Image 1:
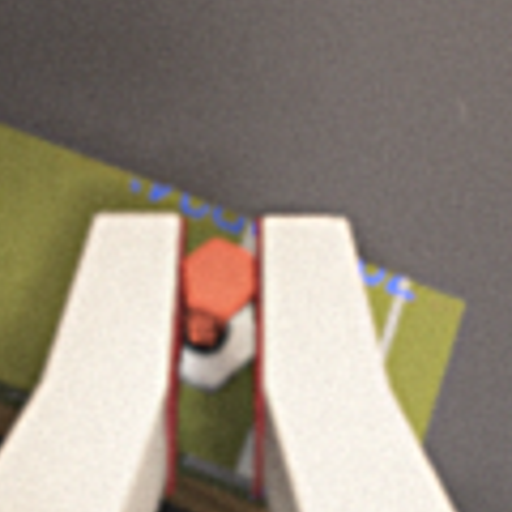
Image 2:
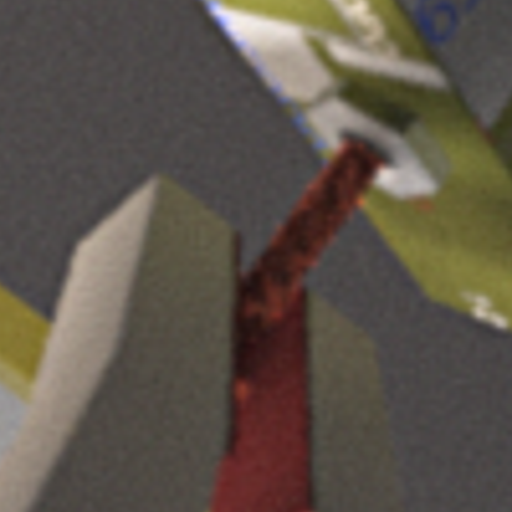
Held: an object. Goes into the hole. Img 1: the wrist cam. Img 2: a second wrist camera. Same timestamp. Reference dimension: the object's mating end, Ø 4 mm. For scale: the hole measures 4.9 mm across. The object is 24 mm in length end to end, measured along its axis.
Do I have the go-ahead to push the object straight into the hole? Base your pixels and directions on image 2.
Yes. It's lined up and straight, so slide it straight in.
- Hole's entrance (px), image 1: (203, 329)
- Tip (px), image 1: (204, 325)
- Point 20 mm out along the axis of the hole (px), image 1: (218, 290)
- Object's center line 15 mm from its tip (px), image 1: (214, 296)
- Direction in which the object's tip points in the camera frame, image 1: [-0.09, 0.35, 0.93]
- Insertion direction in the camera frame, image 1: [-0.09, 0.35, 0.93]
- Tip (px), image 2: (364, 154)
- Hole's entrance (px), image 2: (367, 152)
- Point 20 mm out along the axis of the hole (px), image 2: (216, 356)
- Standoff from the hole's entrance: 0.2 mm
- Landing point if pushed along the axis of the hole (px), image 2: (365, 152)
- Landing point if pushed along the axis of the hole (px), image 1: (204, 325)
